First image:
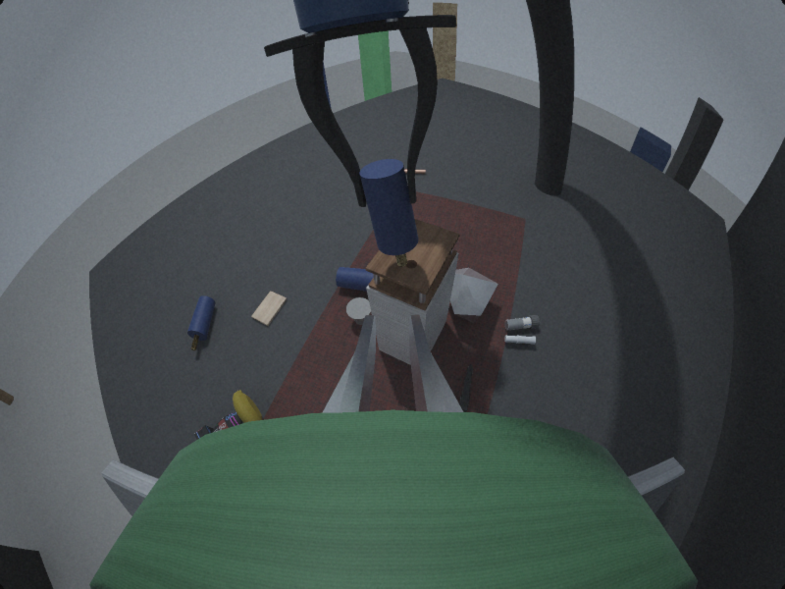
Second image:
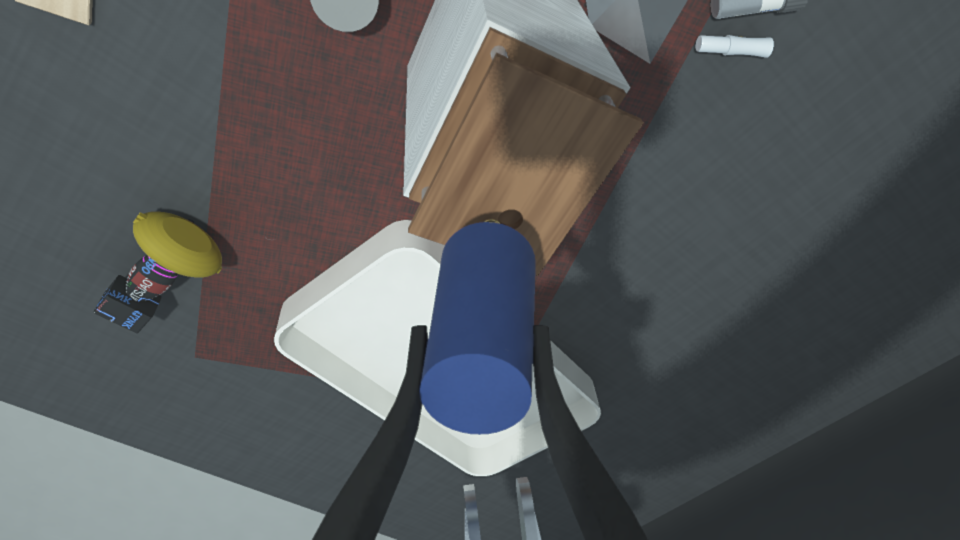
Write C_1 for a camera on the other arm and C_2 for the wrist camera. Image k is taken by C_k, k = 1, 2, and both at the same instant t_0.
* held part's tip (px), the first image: [402, 263]
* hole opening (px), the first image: [411, 264]
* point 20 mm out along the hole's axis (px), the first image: [411, 246]
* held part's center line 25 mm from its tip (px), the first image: [396, 237]
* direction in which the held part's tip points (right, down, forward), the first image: [0.18, 0.65, 0.74]
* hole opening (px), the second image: [510, 219]
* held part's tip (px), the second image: [491, 228]
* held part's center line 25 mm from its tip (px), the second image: [487, 269]
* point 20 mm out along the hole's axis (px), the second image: [517, 256]
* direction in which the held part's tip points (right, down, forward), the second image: [0.06, -0.56, 0.83]
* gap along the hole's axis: 2.6 mm
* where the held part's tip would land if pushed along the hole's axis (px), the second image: [490, 224]
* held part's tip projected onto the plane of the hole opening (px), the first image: [402, 265]

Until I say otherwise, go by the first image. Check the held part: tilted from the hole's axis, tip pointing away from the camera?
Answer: no

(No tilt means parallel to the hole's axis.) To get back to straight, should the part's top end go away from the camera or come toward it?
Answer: Toward

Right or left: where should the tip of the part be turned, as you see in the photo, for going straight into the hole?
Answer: left

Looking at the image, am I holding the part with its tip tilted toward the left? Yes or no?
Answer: No

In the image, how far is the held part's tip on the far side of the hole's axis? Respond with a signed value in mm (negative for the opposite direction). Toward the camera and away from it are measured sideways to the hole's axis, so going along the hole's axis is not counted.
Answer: -1.3

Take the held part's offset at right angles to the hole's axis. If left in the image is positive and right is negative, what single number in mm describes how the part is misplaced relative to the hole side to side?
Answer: +6.8 mm

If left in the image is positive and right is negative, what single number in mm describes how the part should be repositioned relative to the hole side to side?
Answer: -6.8 mm
